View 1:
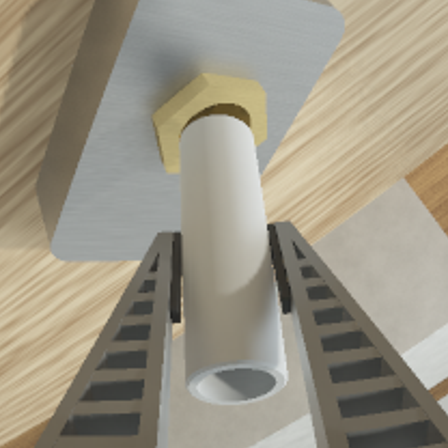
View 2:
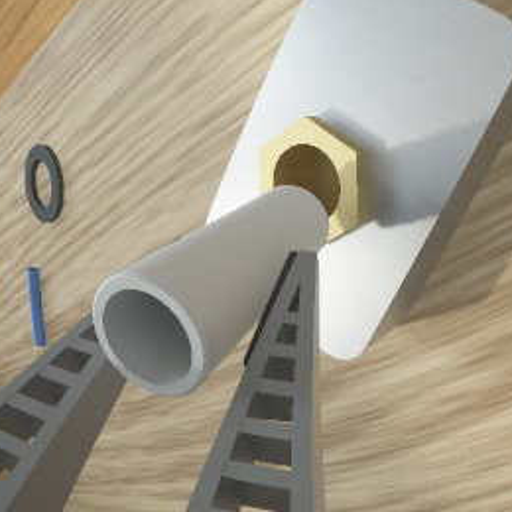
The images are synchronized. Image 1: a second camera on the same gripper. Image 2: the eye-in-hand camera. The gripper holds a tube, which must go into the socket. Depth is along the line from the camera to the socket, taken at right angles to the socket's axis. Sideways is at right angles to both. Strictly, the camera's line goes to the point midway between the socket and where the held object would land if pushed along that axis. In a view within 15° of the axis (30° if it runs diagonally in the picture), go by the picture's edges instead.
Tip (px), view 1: (216, 143)
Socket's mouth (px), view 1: (215, 133)
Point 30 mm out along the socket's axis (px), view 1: (254, 202)
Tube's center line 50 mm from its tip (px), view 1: (229, 288)
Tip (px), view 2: (291, 223)
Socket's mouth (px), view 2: (305, 185)
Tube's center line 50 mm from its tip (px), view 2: (212, 286)
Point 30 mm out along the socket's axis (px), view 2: (237, 196)
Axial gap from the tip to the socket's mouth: 12.5 mm
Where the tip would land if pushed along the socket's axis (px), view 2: (316, 216)
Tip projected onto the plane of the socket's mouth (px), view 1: (201, 116)
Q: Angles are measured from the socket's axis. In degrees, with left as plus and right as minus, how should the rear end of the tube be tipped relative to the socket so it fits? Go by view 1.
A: -16°
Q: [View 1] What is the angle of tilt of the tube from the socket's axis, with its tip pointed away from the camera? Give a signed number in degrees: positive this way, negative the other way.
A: 9
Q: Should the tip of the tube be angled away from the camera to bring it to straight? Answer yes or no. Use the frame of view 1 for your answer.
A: no
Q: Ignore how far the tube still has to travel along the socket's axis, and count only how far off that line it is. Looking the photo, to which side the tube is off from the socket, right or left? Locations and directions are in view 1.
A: Left
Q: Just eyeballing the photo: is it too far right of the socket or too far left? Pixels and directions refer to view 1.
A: It's too far left.
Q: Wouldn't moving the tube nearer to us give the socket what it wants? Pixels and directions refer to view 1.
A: No
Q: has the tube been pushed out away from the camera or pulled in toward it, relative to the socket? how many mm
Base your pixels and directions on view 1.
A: pulled in toward the camera, 9.9 mm
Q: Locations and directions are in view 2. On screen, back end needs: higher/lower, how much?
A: Higher, 9°
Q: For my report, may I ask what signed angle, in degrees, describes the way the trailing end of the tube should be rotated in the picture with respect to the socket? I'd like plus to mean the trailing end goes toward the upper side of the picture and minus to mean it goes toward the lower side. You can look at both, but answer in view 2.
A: +9°
